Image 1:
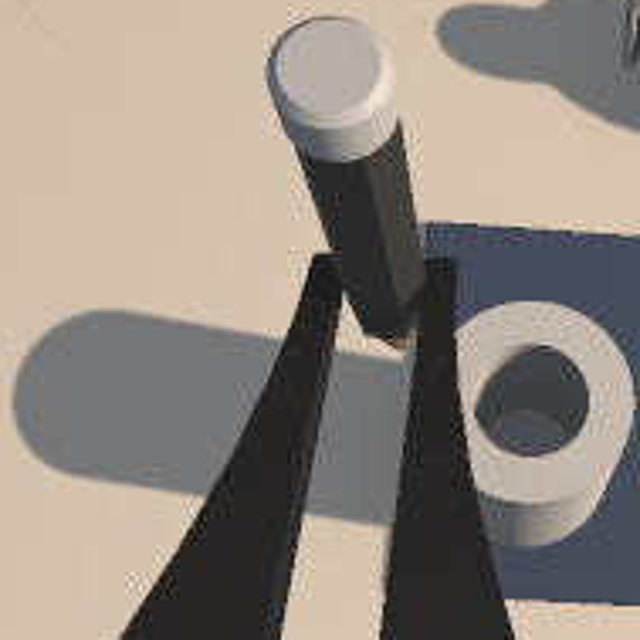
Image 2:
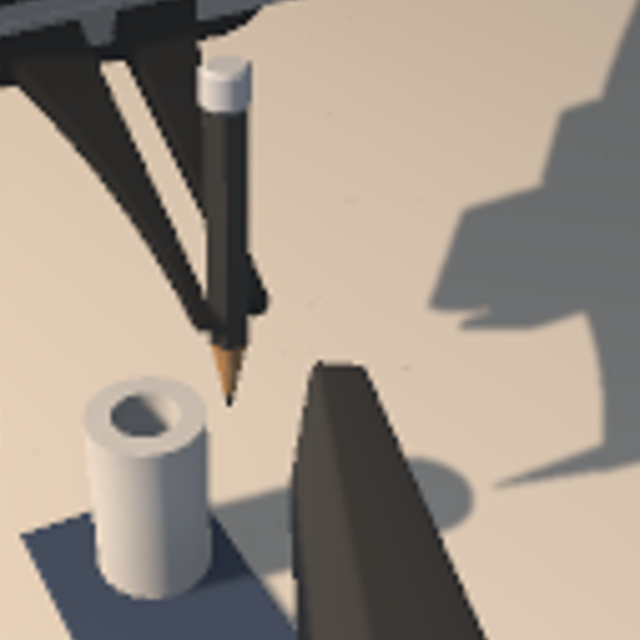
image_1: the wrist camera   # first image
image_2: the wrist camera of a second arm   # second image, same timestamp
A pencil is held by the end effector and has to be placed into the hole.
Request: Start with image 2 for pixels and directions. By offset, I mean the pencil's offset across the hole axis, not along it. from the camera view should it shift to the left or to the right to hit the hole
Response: to the left
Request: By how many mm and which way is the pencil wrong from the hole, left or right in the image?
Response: 21 mm right
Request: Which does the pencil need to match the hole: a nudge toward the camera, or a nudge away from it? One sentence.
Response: It needs a nudge toward the camera.
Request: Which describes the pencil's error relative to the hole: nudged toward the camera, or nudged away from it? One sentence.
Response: It's nudged away from the camera.
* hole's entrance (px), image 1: [531, 399]
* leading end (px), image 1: [400, 347]
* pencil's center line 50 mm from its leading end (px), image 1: [369, 225]
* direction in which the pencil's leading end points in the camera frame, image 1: [-0.08, 0.29, 0.95]
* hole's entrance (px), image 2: [145, 414]
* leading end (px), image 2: [229, 406]
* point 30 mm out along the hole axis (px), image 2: [138, 313]
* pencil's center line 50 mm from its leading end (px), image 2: [227, 228]
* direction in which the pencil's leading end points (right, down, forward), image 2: [0.07, 0.78, 0.62]
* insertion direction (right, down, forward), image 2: [0.07, 0.78, 0.62]
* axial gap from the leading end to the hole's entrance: 0 mm
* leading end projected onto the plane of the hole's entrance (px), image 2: [229, 406]
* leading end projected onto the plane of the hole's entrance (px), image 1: [400, 347]
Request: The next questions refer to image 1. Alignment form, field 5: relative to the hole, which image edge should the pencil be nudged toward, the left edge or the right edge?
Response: Right edge
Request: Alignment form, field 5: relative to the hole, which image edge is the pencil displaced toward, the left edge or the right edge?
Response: Left edge
